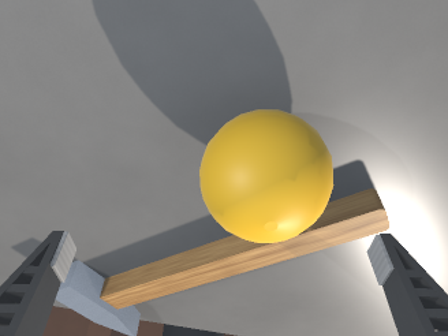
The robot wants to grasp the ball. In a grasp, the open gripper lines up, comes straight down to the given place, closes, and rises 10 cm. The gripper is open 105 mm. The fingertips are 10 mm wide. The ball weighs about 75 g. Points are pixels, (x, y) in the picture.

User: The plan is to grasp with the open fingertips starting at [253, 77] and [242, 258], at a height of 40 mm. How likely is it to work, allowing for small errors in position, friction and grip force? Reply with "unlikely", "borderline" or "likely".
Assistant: borderline
